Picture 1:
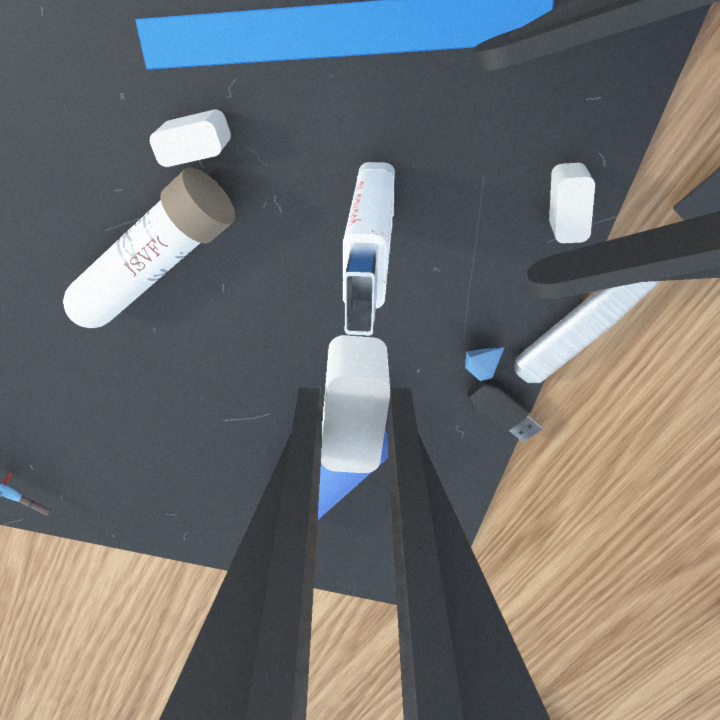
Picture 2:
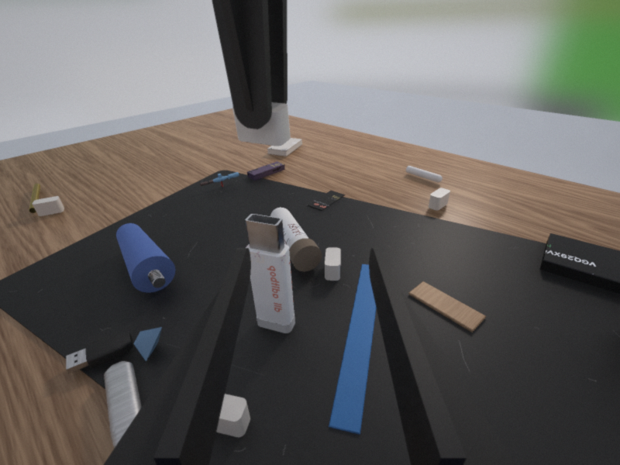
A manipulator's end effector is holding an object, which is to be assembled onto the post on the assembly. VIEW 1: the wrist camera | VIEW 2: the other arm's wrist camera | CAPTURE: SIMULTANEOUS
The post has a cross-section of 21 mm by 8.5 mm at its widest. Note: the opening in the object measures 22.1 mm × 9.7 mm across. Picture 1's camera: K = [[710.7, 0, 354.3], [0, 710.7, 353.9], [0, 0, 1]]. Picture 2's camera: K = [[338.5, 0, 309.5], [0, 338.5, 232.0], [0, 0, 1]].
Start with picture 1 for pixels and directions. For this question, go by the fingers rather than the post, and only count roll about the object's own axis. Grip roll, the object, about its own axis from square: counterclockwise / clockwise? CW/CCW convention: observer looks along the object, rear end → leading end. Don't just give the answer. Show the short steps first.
Across its leading end, its midline runs from [325, 380] to [382, 385]
Square in the fingers, that would run from [325, 383] to [382, 382]
So it's rolled about 5° clockwise
Final answer: Clockwise
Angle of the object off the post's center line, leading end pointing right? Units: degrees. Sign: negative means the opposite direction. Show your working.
Leading end at [354, 382]
10 mm back along its center line: [354, 409]
If it were straight, that would be at [350, 409]
The difference has a component of 4.0 px right
At about 4.61 px/mm, that's 4.0 / 4.61 = 0.9 mm
Its rear end leans asin(0.9 / 10) = 5° that way, so its leading end points left
Final answer: -5
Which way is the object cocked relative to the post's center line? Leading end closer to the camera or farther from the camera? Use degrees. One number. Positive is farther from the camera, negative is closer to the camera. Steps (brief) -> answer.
If it were straight, the object would be seen about 36° from end-on
It's seen about 35° from end-on
Its rear end leans 36 - 35 = 1° closer to the camera, so its leading end points farther from the camera
Final answer: 1
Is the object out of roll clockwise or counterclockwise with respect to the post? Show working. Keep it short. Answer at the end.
Across its leading end, its midline runs from [325, 380] to [382, 385]
Matched to the post, that would run from [325, 382] to [382, 383]
So it's rolled about 5° clockwise
Final answer: Clockwise
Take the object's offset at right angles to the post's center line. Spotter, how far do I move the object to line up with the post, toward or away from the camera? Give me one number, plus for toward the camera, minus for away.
-7.5 mm
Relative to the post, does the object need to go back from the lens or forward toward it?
Back from the lens, 7.5 mm.
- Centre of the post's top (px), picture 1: [359, 304]
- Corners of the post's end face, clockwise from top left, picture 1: [344, 271], [374, 272], [372, 335], [344, 334]
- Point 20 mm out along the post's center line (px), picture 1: [353, 340]
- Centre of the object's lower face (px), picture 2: [264, 138]
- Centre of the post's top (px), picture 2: [263, 219]
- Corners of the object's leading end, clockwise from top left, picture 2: [235, 140], [249, 131], [292, 136], [280, 147]
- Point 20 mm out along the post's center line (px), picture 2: [260, 188]
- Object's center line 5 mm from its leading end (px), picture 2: [263, 129]
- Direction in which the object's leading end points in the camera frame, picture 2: [0.05, 0.79, 0.61]
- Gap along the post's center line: 49.3 mm
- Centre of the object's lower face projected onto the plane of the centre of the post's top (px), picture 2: [273, 223]
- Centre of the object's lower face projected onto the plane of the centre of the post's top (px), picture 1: [368, 282]
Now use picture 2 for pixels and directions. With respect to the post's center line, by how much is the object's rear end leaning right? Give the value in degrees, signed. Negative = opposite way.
-2
